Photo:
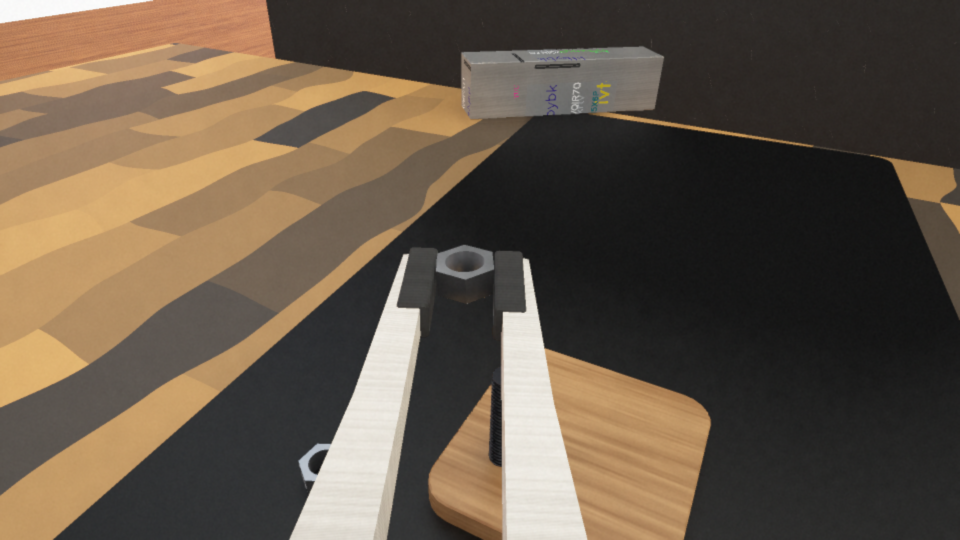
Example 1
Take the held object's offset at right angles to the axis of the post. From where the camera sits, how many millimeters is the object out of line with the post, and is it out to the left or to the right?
10.8 mm, to the left

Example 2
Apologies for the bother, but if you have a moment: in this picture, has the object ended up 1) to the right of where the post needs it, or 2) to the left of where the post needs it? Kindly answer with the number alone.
2

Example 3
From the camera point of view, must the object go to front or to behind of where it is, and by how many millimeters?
To behind, 0.8 mm

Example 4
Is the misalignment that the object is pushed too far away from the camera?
No
